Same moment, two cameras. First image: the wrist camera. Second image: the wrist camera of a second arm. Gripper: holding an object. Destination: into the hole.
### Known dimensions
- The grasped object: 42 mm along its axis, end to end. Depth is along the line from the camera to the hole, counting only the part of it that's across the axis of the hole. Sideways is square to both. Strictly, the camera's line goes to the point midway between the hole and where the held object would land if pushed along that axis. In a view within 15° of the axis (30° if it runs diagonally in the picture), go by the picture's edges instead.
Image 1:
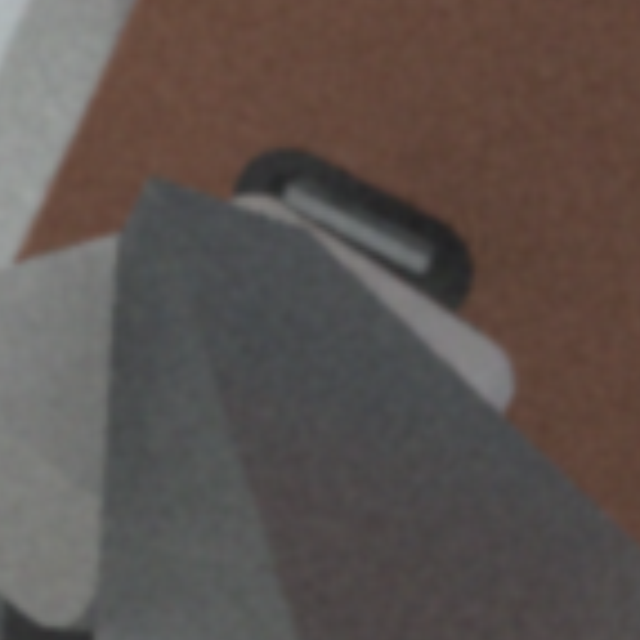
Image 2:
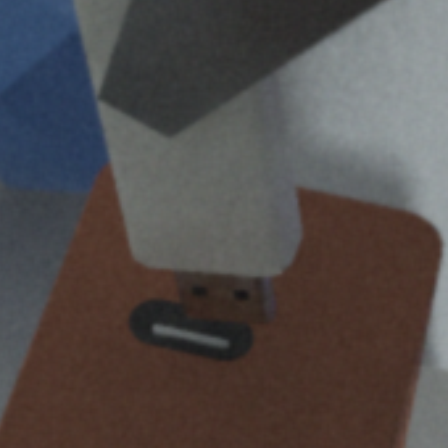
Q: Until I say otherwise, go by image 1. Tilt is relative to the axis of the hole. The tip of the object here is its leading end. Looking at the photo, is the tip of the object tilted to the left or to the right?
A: To the right.

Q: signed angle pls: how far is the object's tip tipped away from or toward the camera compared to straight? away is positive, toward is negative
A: +6°

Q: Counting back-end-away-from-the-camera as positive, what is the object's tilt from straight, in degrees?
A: -6 degrees

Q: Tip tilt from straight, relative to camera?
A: 6° away from the camera.

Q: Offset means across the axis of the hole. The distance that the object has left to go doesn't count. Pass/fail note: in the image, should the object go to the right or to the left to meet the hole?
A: To the left

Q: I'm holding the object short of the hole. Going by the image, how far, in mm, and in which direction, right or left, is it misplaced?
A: 3.4 mm, right
